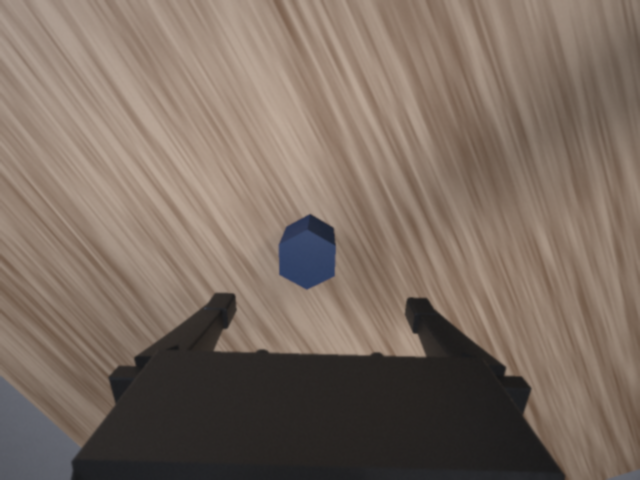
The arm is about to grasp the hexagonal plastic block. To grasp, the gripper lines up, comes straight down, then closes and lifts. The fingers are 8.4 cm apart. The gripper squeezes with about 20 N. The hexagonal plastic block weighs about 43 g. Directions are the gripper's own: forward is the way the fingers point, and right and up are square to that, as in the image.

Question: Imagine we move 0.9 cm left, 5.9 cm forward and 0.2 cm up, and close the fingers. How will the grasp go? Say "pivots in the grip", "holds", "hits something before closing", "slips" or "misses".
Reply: holds

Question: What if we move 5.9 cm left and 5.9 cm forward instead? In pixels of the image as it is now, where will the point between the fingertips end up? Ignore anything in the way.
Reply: (235, 256)

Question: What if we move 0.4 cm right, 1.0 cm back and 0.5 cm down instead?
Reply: (327, 325)

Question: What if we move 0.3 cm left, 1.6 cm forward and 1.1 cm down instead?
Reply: (315, 306)

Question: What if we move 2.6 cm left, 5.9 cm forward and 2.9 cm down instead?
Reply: (284, 294)

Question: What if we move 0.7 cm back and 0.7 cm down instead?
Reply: (320, 325)

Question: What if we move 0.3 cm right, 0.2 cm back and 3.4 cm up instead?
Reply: (328, 241)

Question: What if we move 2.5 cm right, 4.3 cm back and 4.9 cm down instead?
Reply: (376, 464)

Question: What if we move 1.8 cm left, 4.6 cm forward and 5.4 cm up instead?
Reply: (292, 180)
